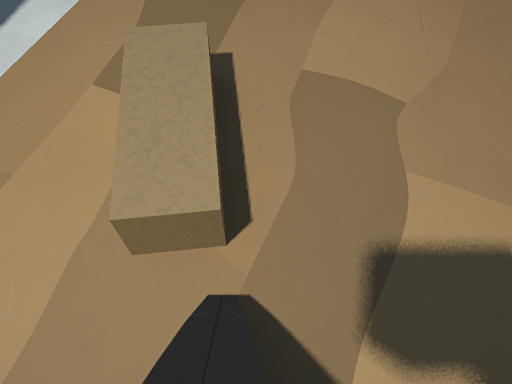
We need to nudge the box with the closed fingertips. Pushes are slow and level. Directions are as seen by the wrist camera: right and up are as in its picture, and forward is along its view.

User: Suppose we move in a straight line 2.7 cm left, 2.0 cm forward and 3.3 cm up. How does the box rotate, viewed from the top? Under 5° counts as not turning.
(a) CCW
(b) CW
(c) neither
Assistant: b

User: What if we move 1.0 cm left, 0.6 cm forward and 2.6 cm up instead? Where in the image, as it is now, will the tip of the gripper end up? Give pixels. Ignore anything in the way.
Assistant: (190, 220)

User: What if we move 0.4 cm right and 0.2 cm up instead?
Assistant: (238, 307)
